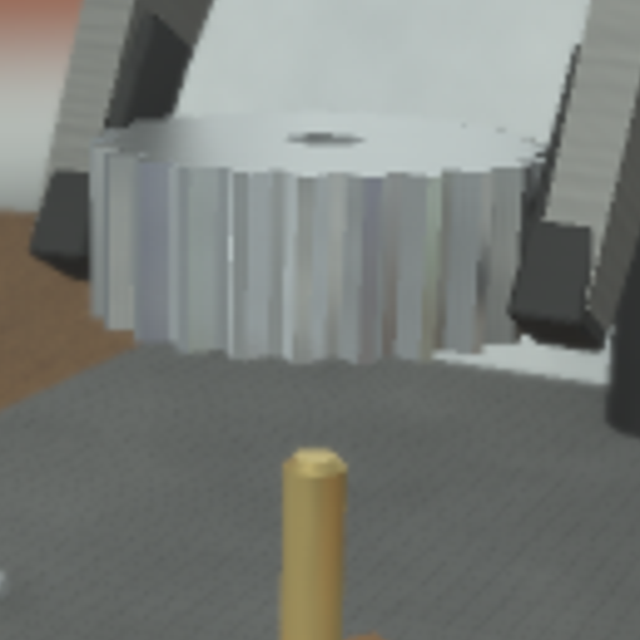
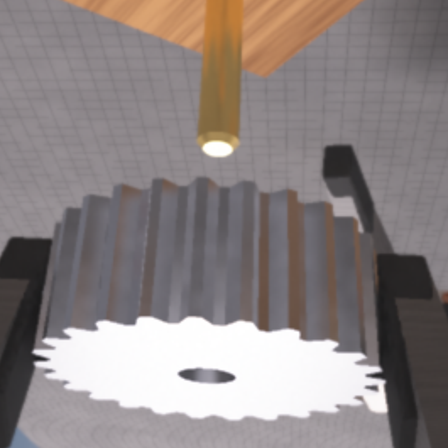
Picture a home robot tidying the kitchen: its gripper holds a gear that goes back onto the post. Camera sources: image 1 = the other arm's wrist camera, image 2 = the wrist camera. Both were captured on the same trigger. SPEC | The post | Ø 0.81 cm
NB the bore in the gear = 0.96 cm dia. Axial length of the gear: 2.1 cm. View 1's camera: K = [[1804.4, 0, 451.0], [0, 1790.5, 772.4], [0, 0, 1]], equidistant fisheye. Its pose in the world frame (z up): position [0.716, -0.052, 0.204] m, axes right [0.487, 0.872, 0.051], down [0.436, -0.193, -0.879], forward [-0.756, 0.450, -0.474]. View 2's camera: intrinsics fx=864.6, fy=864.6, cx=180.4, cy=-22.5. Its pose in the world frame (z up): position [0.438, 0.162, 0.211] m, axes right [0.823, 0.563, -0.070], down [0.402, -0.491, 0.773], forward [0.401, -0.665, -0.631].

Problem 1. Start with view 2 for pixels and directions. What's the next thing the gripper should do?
It's lined up and straight, so push it straight on.
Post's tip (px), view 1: (315,455)
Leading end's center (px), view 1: (319,305)
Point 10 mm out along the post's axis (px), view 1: (317,379)
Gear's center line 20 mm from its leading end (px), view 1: (324,145)
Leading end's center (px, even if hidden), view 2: (212,249)
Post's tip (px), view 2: (217,148)
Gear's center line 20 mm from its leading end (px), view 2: (206,371)
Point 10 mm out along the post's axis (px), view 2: (215,198)
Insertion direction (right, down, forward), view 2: [0.07, -0.77, 0.63]
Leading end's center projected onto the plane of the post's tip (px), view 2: (217,148)
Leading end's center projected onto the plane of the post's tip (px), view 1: (315,455)
